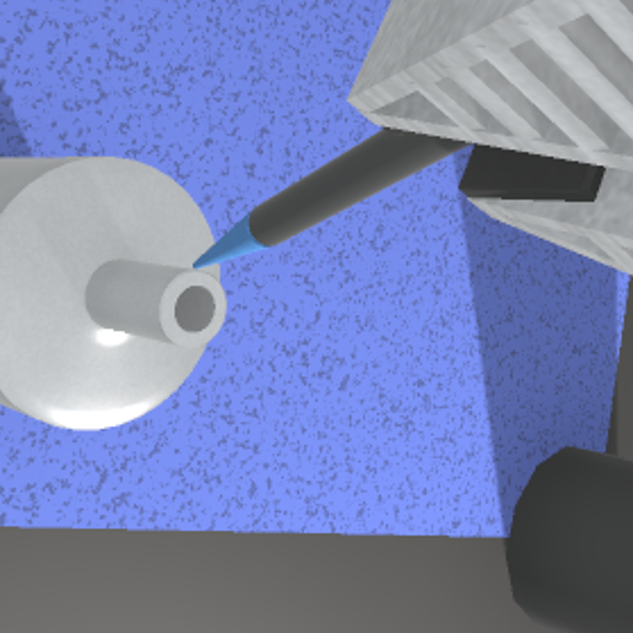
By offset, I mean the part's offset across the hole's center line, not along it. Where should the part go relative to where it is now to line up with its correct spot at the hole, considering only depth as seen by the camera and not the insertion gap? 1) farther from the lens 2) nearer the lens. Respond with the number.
1
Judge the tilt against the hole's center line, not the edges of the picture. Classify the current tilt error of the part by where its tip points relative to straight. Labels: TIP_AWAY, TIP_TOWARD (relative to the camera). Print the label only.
TIP_AWAY
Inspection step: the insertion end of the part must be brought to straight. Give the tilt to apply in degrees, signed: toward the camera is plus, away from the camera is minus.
14°
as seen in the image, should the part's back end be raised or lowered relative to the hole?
it should be lowered.
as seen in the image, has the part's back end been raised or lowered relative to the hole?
it's been raised.
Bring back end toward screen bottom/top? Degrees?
Toward screen bottom, 13°
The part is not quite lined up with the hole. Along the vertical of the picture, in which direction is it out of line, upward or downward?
Upward
